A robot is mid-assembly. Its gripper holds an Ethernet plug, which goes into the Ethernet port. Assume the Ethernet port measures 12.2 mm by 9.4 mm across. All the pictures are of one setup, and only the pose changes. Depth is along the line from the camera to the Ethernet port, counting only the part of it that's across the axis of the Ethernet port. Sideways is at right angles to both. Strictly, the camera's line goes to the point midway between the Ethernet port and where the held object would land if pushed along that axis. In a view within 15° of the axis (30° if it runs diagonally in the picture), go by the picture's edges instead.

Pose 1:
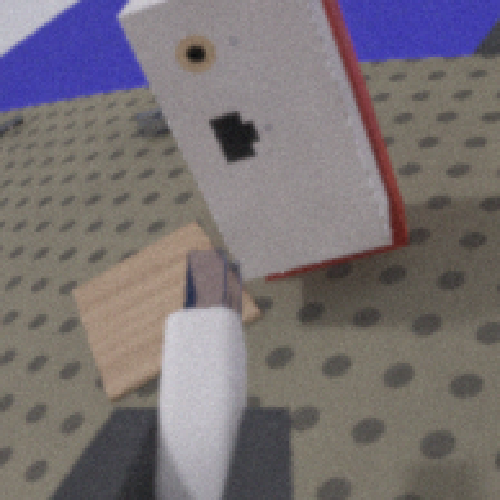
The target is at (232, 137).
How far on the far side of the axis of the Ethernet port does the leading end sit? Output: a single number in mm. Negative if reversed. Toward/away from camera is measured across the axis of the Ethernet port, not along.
2.6

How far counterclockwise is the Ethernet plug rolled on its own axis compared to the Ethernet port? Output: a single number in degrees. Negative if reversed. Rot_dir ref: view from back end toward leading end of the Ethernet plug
-16.8
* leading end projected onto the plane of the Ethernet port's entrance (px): (237, 149)

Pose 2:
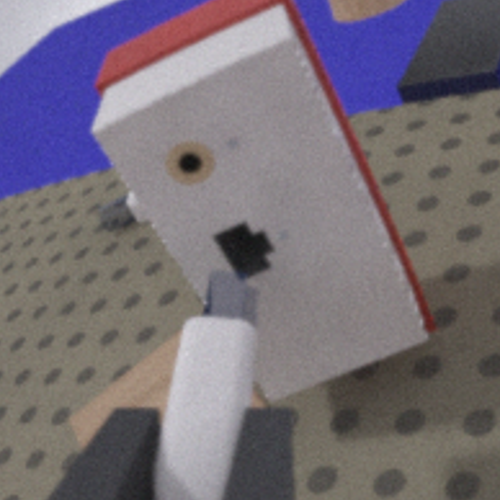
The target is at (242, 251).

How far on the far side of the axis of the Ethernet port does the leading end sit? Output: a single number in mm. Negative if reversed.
2.5

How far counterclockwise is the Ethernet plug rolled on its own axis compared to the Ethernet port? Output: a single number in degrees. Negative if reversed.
-29.1
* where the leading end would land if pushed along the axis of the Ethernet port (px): (227, 263)

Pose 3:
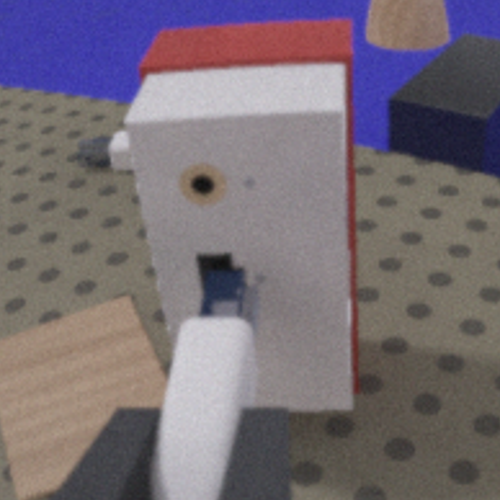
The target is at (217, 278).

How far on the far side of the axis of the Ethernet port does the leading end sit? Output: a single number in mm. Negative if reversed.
-4.8

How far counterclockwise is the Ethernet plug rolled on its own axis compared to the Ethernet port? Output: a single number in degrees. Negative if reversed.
-1.2
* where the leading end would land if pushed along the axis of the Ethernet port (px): (234, 261)

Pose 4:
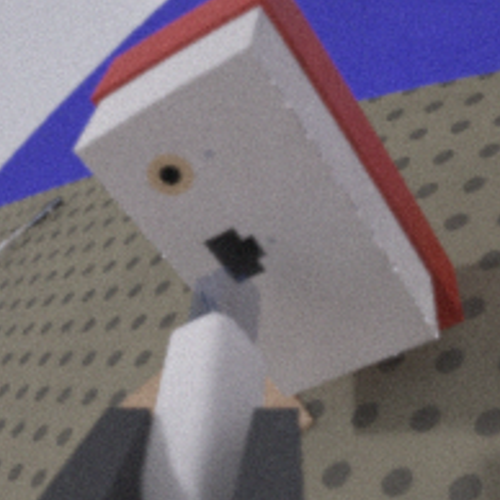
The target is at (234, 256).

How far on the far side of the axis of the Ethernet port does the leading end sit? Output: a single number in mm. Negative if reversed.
-0.2

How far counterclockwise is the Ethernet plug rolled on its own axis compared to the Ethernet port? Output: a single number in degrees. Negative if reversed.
0.0
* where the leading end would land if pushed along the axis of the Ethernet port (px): (234, 255)

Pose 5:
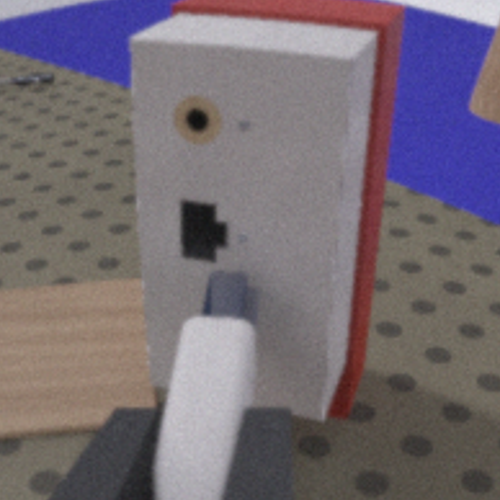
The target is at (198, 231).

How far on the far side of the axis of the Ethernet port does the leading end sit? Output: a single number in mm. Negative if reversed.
4.9

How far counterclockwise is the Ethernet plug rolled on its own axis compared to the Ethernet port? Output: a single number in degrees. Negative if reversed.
-1.6
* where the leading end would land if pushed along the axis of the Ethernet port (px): (235, 286)

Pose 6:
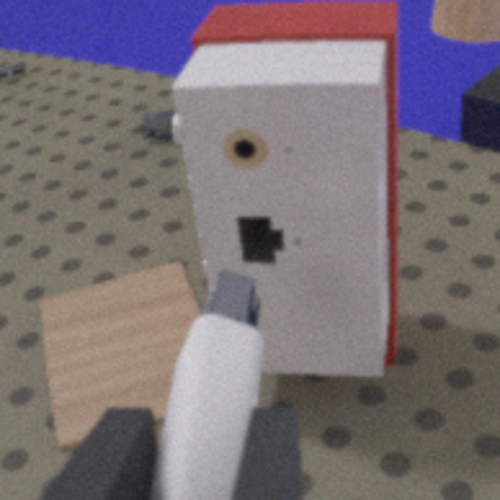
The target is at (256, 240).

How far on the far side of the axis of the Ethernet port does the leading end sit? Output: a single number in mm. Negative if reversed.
-2.9

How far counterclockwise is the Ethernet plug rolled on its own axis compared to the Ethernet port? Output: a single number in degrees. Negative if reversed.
-27.1
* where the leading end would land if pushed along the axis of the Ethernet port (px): (251, 226)
